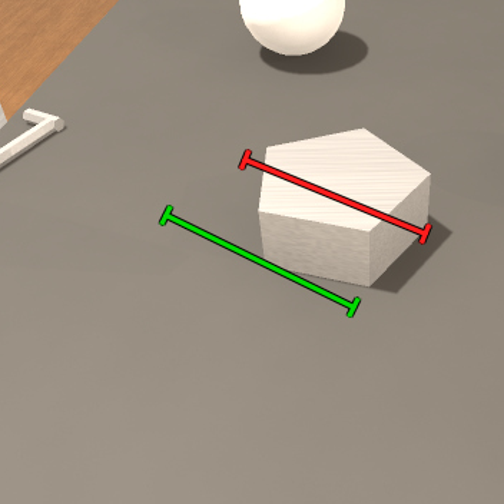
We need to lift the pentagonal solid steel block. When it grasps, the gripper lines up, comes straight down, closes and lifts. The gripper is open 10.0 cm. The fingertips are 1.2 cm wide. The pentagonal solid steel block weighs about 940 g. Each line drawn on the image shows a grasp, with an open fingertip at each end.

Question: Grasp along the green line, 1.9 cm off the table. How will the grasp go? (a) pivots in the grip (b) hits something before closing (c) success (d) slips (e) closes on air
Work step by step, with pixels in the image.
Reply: Open fingertips: [166, 215] and [353, 307]
Way in: clear.
Between the pads: nothing. They close 0.8 cm to the side of it.
Answer: e
